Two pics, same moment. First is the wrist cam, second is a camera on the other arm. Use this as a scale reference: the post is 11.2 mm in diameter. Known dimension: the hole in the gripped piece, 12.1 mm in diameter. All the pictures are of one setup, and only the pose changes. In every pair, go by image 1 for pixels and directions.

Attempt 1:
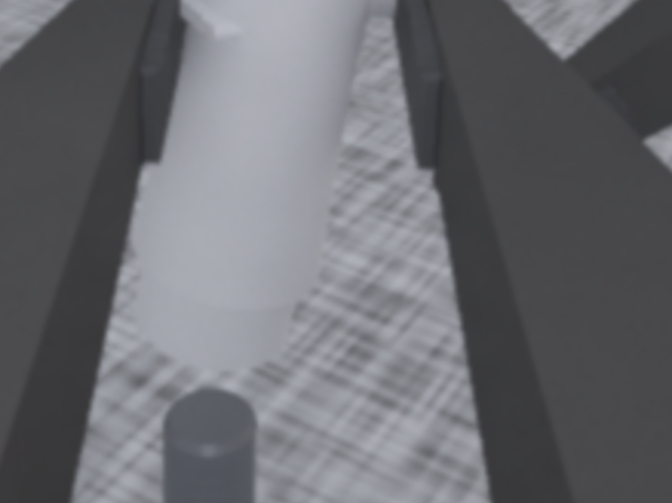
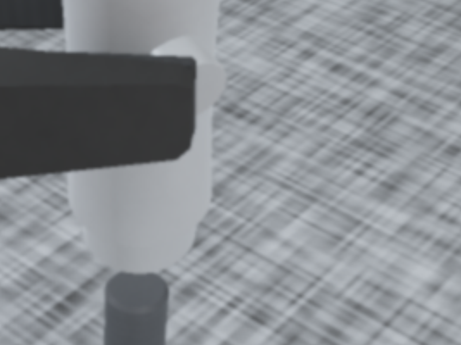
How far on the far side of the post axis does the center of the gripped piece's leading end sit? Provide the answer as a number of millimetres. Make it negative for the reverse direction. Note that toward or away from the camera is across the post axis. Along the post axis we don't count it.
0.0

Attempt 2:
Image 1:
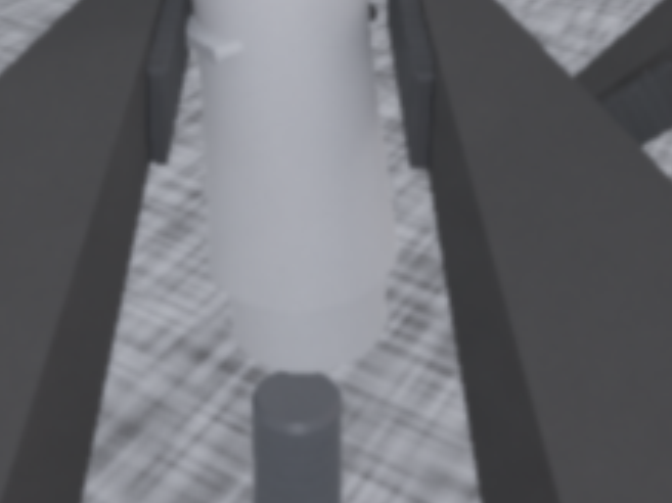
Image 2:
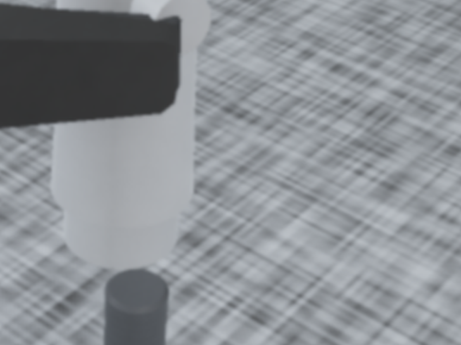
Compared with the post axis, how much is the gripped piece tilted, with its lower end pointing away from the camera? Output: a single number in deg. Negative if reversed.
0
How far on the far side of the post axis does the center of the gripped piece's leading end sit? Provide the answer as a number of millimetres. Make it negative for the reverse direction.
-2.8

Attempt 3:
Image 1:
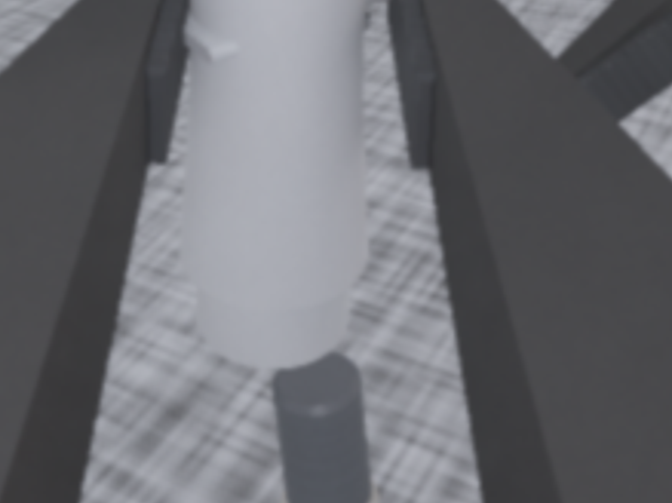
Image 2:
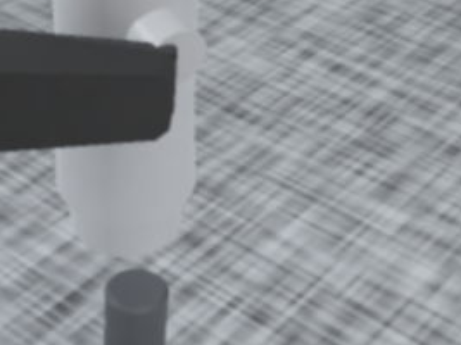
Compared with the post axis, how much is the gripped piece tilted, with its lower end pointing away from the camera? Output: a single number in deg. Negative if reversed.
1
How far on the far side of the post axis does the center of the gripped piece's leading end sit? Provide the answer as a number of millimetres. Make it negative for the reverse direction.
-2.5
